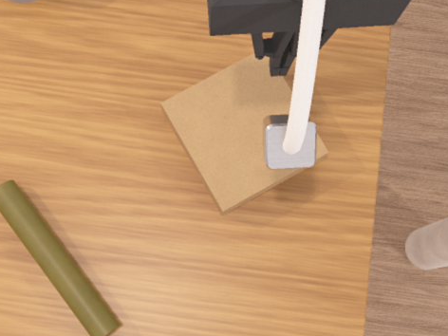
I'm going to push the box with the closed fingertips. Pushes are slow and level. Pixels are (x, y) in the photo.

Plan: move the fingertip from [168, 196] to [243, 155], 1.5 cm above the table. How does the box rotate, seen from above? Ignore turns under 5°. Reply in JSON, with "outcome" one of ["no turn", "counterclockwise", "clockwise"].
{"outcome": "counterclockwise"}
